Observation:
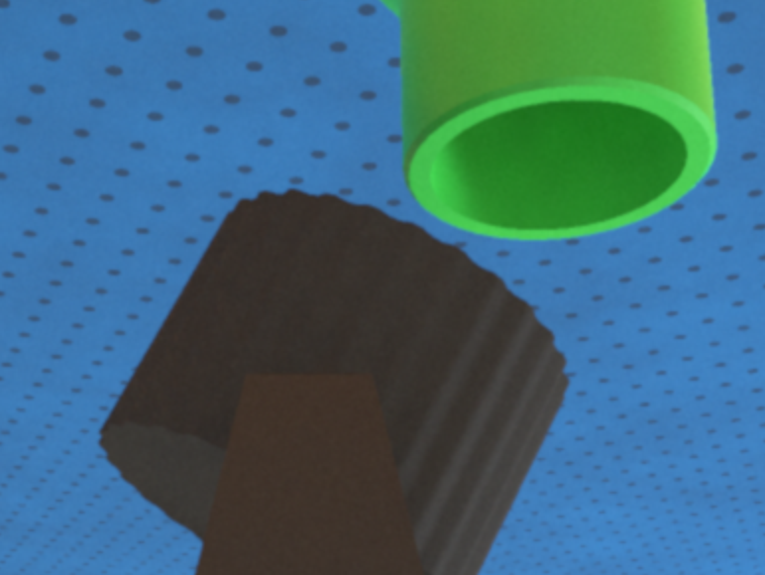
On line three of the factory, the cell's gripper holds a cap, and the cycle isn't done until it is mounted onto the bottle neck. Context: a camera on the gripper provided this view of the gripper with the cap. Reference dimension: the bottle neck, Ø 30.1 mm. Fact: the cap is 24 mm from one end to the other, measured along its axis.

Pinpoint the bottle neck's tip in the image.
[557, 170]

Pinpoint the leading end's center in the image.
[391, 314]

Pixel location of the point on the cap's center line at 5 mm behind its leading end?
[368, 359]

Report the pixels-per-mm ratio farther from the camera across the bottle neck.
5.2

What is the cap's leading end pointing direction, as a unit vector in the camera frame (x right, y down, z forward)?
[0.45, -0.86, 0.25]

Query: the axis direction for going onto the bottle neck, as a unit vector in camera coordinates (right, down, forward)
[0.00, -0.97, 0.25]

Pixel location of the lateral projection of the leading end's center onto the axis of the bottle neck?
[565, 327]

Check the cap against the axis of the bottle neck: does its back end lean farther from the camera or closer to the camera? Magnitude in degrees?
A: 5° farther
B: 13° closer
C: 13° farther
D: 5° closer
D

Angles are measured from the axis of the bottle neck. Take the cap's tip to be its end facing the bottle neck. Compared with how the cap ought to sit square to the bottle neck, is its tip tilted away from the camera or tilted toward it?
Away from the camera

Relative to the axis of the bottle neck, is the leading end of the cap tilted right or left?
right

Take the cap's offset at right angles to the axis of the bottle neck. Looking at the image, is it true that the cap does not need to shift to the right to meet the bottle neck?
No

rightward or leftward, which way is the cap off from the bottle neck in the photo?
leftward

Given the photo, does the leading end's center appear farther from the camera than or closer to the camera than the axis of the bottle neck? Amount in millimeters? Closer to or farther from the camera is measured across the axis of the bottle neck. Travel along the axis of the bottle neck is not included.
5.0 mm closer
